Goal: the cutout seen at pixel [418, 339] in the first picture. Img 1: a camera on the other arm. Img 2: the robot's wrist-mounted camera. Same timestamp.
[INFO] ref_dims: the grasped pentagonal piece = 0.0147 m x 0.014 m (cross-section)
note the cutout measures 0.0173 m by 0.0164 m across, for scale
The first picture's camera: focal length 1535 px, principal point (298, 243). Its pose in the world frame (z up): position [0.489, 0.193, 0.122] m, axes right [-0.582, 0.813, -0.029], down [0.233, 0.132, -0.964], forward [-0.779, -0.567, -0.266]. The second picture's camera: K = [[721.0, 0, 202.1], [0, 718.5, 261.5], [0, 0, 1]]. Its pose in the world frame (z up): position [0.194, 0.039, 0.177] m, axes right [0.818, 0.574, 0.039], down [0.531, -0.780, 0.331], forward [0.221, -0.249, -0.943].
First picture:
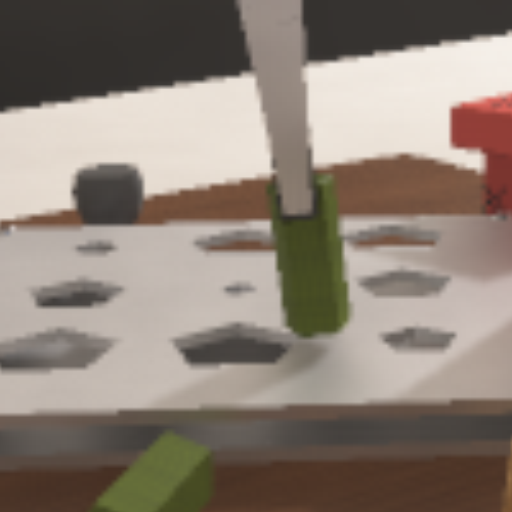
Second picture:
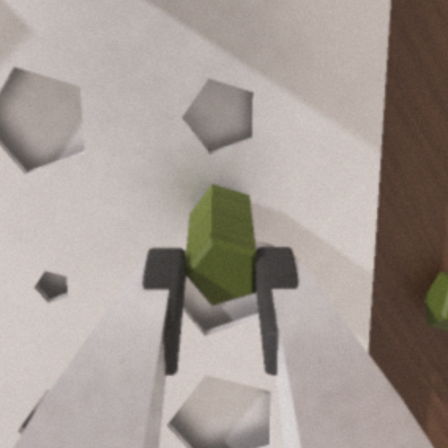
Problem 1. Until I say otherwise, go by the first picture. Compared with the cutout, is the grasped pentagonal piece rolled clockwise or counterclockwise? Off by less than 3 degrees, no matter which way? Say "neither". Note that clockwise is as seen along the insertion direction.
neither

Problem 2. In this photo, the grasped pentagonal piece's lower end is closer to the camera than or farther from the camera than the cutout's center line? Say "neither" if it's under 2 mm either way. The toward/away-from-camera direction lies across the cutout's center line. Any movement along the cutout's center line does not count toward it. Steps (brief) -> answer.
Tip at (319, 329), cutout at (418, 339)
Gap along the axis ≈ 2.9 mm
Pushed straight in, it lands at (319, 342)
Its miss has a component of 1.3 px closer to the camera
Scale that way ≈ 1.5 px/mm
Offset = 1.3 / 1.5 = 0.9 mm
Answer: neither

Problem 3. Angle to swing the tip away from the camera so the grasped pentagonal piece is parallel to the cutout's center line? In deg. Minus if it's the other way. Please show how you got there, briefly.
If it were straight, the grasped pentagonal piece would be seen about 71° from end-on
It's seen about 75° from end-on
Its tail end leans 75 - 71 = 4° farther from the camera, so its tip points closer to the camera
Answer: 4

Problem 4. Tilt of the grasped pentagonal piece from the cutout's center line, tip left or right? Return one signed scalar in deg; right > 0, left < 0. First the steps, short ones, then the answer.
Tip at (319, 329)
20 mm back along its center line: (307, 240)
If it were straight, that would be at (316, 241)
The difference has a component of 9.2 px left
At about 4.63 px/mm, that's 9.2 / 4.63 = 2.0 mm
Its tail end leans asin(2.0 / 20) = 6° that way, so its tip points right
Answer: 6
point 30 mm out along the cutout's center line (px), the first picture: (417, 206)
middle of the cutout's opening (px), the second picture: (221, 116)
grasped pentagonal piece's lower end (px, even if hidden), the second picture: (222, 212)
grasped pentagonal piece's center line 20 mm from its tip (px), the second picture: (223, 246)
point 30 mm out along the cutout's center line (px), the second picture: (231, 139)
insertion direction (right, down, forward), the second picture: [-0.04, -0.33, 0.94]
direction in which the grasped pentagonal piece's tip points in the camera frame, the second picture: [0.02, -0.42, 0.91]
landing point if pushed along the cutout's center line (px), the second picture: (221, 208)
